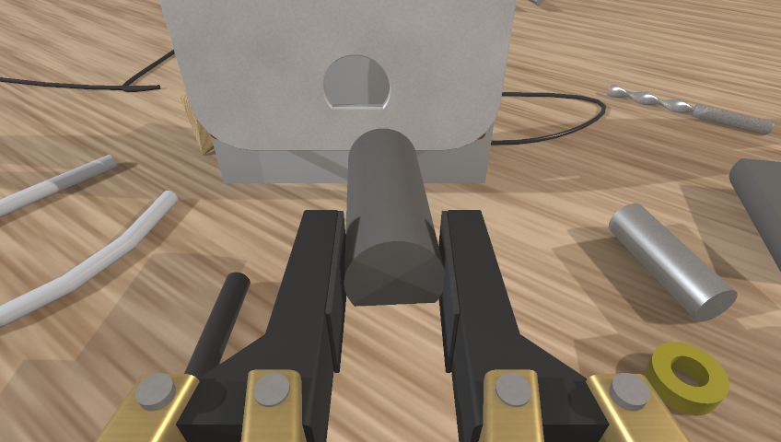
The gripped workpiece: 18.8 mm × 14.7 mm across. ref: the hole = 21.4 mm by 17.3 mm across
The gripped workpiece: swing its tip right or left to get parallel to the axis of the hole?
Right

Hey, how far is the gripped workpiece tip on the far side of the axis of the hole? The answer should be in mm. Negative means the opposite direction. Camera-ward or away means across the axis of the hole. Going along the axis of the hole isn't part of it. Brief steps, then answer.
Tip at [382, 160], hole at [356, 88]
Gap along the axis ≈ 35.1 mm
Pushed straight in, it lands at [384, 102]
Its miss has a component of 10.8 px away from the camera
Scale that way ≈ 2.85 px/mm
Offset = 10.8 / 2.85 = 3.8 mm
Answer: 3.8

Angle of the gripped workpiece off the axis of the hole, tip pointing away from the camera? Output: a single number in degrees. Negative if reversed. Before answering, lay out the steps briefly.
If it were straight, the gripped workpiece would be seen about 33° from end-on
It's seen about 26° from end-on
Its tail end leans 33 - 26 = 7° toward the camera, so its tip points away from the camera
Answer: 7

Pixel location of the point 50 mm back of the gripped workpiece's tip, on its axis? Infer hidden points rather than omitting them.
[394, 276]

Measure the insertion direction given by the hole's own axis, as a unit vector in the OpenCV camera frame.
[0.00, -0.64, 0.77]

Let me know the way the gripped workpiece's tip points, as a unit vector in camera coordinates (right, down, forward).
[-0.06, -0.54, 0.84]

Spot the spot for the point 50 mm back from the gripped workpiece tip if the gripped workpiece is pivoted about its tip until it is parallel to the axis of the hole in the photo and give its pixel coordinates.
[378, 301]
